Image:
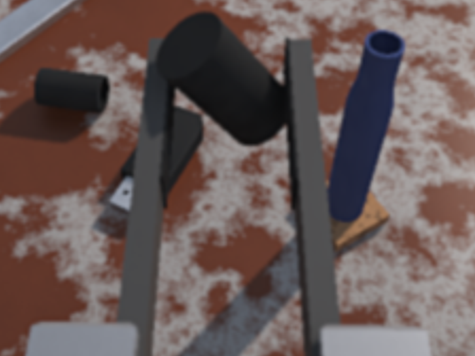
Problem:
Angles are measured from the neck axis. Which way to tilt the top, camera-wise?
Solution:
Away from the camera.
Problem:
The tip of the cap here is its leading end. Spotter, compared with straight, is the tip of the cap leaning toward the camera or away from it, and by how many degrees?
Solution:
Away from the camera, 11°
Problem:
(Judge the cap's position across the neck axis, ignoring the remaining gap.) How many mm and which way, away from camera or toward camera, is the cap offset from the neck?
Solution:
41.2 mm toward the camera.
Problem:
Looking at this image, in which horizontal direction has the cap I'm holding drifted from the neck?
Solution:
To the left.
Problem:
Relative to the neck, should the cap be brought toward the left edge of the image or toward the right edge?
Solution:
It should be brought toward the right edge.
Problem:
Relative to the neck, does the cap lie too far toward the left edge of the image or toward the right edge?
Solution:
It lies too far toward the left edge.
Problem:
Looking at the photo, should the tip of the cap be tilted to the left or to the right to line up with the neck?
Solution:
To the left.
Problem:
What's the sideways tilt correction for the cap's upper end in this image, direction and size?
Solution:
Right, 33°
